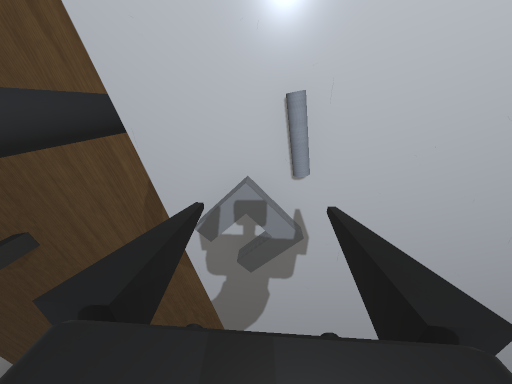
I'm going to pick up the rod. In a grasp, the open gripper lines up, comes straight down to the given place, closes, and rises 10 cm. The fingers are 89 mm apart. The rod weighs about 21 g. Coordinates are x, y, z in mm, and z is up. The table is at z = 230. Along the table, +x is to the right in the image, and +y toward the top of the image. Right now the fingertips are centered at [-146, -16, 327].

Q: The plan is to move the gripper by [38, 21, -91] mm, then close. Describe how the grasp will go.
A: It's held firmly, and lifts cleanly.

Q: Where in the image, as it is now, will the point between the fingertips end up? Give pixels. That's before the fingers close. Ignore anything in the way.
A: [300, 150]
